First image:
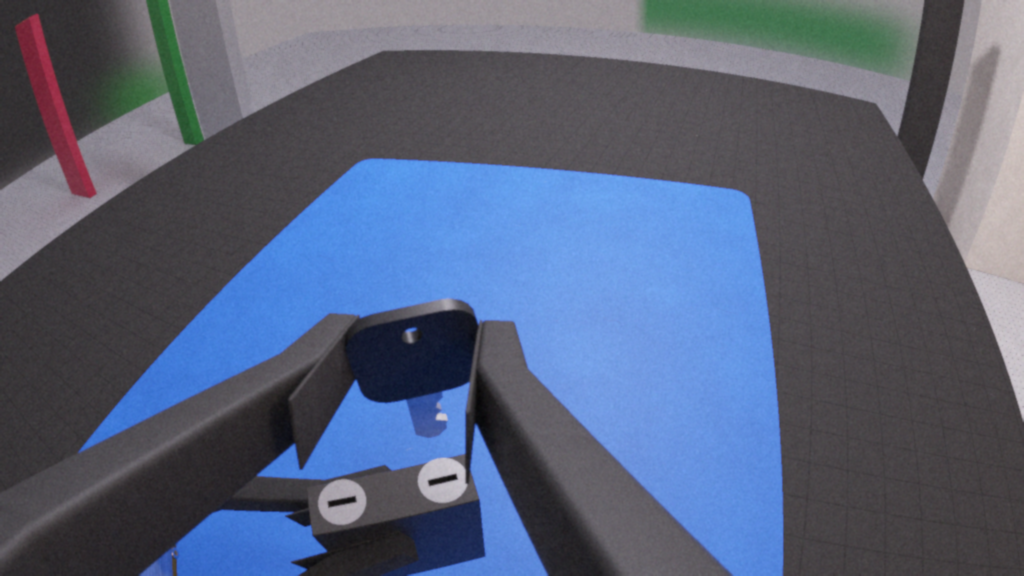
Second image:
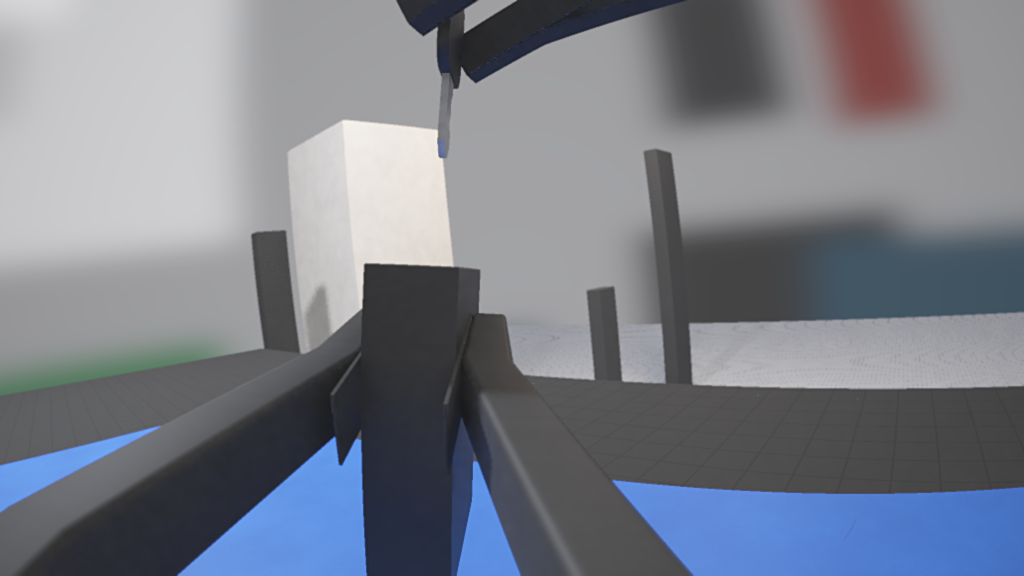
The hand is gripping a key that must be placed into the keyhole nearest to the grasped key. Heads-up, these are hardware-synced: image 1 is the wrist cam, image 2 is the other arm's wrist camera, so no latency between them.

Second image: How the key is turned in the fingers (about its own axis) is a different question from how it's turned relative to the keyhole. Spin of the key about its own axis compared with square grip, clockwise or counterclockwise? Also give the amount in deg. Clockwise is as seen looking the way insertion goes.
counterclockwise, 18°
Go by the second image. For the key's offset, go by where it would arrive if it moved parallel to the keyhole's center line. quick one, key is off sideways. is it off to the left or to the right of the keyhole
to the left
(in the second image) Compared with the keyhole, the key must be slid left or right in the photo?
Right
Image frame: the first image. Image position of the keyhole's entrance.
x=442, y=479
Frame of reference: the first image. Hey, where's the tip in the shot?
x=432, y=434
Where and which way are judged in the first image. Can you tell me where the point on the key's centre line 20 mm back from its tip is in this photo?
x=423, y=390
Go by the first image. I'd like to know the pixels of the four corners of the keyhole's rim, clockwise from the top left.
x=427, y=480, x=456, y=473, x=458, y=479, x=428, y=486
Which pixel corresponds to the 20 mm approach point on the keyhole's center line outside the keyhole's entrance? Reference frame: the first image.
x=435, y=448
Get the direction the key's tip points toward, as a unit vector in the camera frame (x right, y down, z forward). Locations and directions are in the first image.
[-0.01, 0.70, 0.72]
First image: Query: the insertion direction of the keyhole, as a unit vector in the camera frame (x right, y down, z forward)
[-0.02, 0.70, 0.72]
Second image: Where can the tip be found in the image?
x=442, y=157
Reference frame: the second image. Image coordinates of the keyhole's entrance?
x=440, y=267
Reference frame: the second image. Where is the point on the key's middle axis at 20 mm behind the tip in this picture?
x=448, y=78
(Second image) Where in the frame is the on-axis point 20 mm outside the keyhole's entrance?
x=445, y=182
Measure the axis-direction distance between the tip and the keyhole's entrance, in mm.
26.1 mm
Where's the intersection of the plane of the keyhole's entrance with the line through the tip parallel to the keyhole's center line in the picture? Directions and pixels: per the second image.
x=436, y=267
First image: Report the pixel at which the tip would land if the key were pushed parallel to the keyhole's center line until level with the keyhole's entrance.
x=442, y=476
